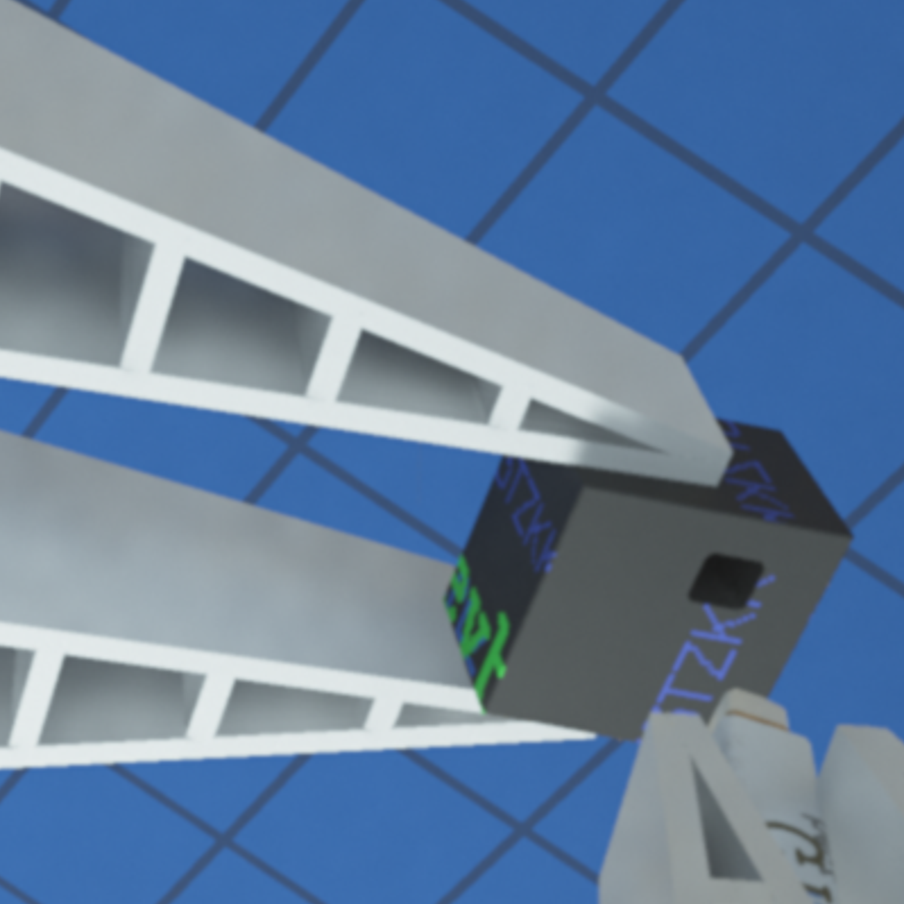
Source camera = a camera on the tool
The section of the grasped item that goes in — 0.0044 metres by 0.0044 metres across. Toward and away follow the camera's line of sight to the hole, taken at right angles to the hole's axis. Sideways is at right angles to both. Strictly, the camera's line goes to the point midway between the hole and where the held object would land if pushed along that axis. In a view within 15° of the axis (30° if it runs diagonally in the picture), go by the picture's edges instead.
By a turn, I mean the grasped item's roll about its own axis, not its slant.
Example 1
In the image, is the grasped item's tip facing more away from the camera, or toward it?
Away

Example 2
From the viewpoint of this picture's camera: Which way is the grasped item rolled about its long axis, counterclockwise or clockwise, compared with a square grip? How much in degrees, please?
8.0° clockwise
